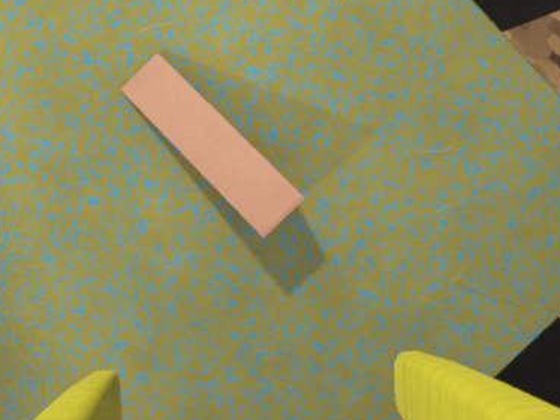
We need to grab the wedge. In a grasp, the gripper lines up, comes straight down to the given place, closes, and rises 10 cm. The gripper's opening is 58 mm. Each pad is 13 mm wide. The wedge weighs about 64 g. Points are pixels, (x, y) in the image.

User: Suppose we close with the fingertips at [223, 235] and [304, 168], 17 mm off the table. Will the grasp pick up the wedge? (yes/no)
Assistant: yes
